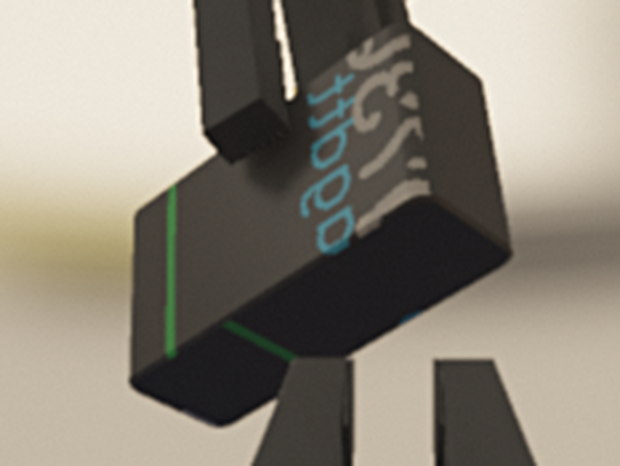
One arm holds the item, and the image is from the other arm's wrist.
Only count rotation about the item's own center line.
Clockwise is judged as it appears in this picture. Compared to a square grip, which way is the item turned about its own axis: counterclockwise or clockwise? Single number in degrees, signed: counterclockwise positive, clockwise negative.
10

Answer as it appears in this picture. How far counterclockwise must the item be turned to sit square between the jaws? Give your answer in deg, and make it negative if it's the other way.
-10

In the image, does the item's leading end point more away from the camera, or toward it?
Toward

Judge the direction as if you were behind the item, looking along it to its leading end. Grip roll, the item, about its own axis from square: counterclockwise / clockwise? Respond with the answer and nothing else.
Clockwise
